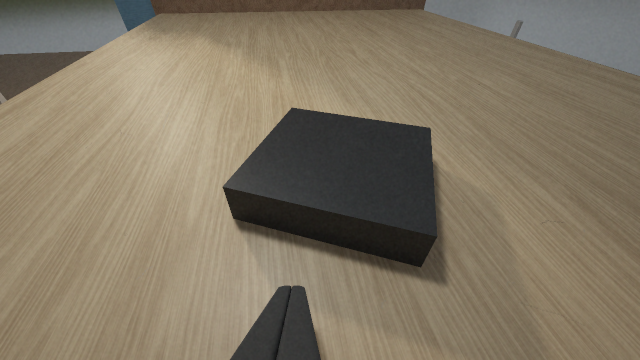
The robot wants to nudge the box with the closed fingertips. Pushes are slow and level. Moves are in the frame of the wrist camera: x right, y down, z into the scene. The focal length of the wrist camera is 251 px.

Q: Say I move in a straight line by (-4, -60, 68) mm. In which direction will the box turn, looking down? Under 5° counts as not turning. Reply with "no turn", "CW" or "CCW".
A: CW
